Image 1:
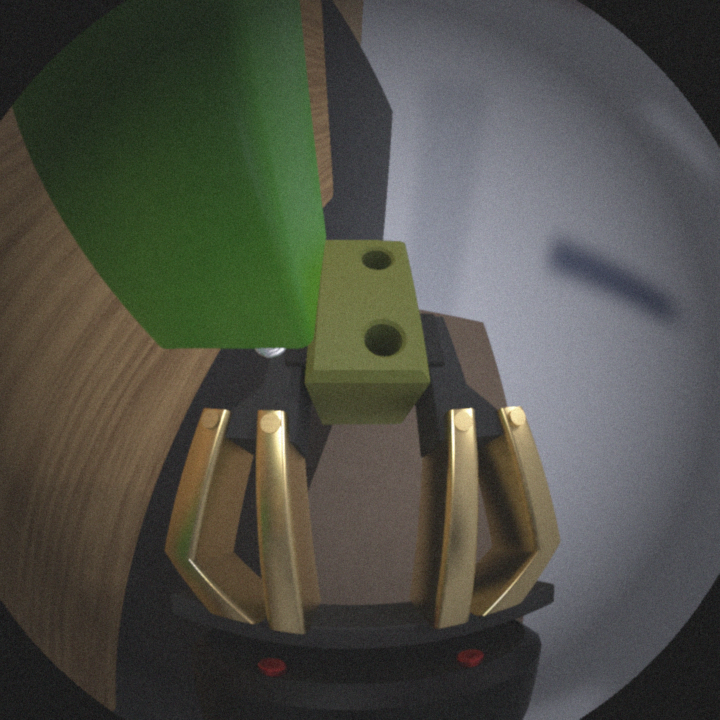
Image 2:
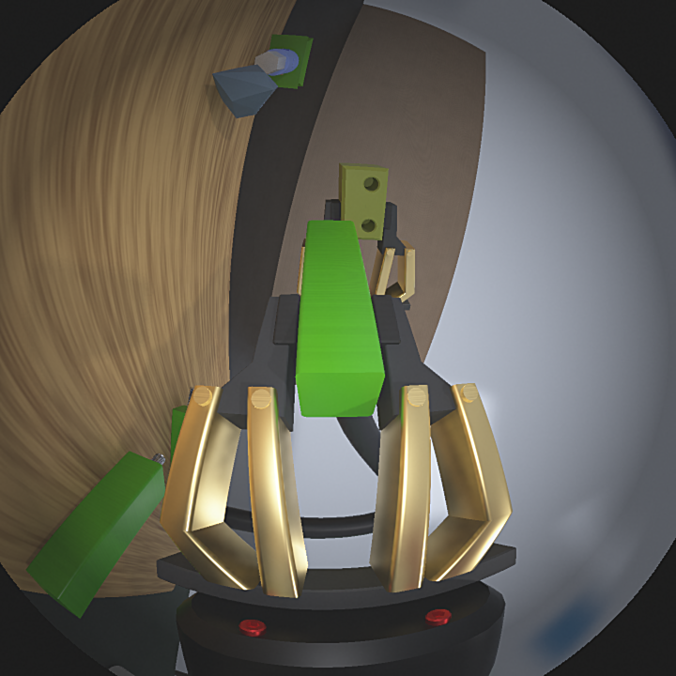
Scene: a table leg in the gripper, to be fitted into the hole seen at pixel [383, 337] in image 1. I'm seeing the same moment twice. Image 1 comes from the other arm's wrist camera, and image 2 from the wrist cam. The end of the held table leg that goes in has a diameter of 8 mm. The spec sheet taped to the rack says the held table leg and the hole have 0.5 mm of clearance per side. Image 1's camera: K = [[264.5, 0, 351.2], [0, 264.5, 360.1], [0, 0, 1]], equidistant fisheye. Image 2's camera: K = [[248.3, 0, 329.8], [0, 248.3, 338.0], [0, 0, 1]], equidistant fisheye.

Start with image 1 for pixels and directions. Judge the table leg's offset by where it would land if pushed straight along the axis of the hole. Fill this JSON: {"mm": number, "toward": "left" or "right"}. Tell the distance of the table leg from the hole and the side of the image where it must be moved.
{"mm": 24.7, "toward": "right"}
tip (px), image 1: (272, 343)
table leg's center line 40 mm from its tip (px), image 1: (198, 164)
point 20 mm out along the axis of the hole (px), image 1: (395, 273)
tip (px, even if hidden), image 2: (329, 230)
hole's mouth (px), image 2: (368, 226)
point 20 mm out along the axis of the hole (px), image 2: (373, 236)
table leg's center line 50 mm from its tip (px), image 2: (331, 265)
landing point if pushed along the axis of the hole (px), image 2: (329, 229)
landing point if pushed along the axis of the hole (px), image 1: (275, 348)
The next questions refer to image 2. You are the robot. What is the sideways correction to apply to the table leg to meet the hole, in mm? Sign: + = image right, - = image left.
+24.3 mm
